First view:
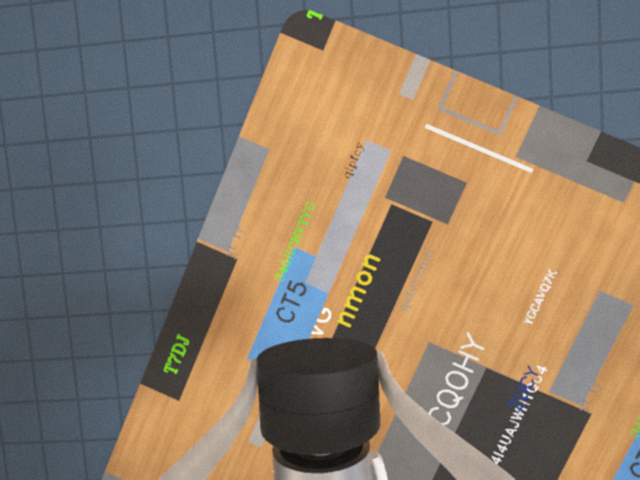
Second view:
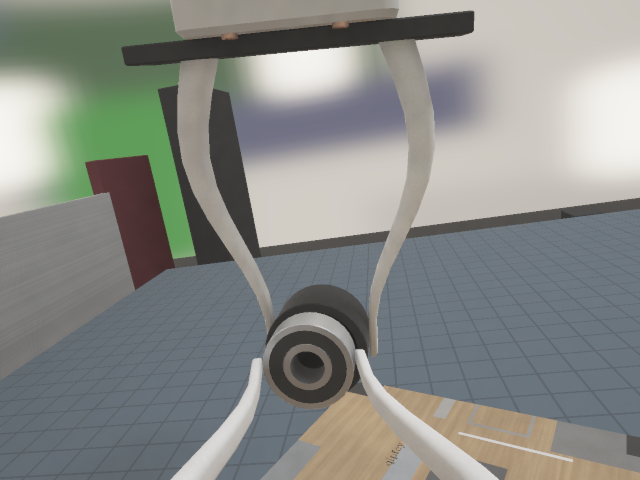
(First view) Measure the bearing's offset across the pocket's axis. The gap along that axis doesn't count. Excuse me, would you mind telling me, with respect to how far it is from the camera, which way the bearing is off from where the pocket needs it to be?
Too near the camera
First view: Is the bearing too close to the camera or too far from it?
Too close
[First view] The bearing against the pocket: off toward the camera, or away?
toward the camera
